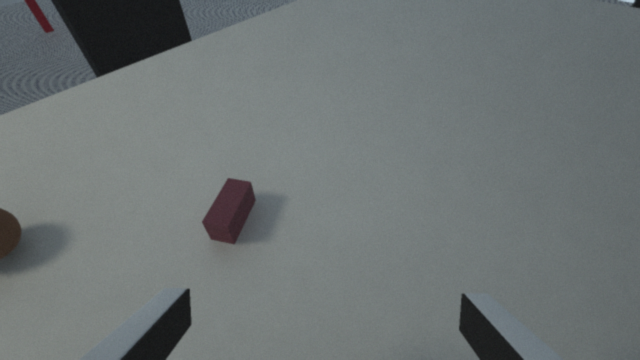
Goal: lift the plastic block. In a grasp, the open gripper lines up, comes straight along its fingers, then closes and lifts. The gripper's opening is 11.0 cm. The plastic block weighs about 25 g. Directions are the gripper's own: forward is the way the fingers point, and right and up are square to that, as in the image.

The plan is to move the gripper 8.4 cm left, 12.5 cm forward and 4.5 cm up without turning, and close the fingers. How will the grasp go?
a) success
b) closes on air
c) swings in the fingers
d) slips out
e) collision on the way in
b
